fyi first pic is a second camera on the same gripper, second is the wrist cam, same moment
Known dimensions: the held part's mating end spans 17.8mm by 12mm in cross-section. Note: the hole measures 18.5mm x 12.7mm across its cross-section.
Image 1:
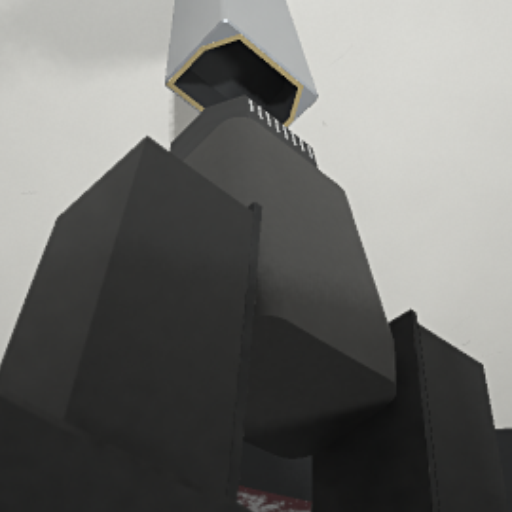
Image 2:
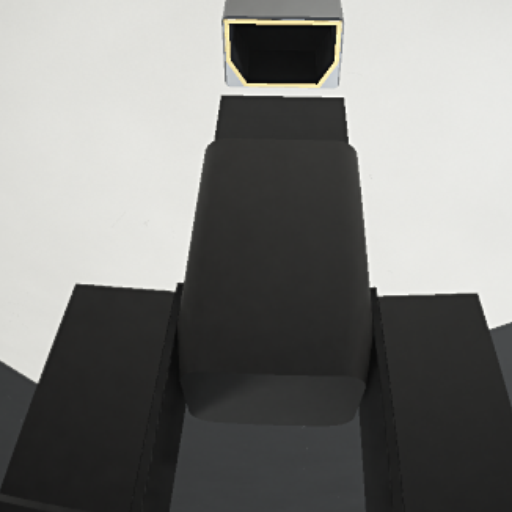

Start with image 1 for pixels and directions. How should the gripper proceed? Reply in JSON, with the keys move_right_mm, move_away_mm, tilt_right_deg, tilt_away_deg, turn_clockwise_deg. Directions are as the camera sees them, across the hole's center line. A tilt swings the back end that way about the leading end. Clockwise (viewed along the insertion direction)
{"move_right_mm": 0.0, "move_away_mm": 0.0, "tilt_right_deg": 0, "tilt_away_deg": 0, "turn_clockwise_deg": 0}

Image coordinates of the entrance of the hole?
[242, 91]

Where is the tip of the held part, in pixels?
[249, 150]

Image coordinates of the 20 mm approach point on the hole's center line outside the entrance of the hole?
[249, 154]

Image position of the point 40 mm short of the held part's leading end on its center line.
[278, 368]

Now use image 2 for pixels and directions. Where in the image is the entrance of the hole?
[282, 54]

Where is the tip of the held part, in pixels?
[282, 126]

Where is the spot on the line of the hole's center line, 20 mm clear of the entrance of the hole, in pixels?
[281, 130]

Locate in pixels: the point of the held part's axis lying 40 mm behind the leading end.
[273, 374]

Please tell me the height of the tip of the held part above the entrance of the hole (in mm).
19.1 mm

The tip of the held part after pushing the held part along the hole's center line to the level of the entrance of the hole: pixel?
[282, 54]

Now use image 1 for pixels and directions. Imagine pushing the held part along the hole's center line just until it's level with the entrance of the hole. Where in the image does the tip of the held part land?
[242, 90]
